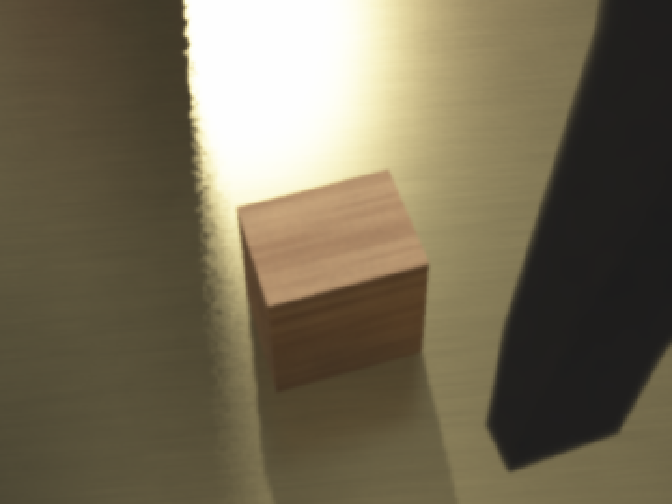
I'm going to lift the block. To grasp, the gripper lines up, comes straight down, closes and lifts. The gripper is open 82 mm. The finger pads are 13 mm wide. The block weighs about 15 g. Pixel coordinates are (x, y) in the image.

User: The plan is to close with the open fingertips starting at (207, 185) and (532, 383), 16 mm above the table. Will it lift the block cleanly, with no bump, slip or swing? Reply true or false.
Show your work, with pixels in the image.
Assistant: Way in: clear.
The fingers overlap it by 16 mm from their tips.
Width at the pads: 29 mm
Once gripped, the pads press on it about 5° from head-on.
Weight: about 15 g
Center of mass: (332, 281), 5 mm horizontally from the middle of where it's gripped
The pads can hold that.
Answer: true
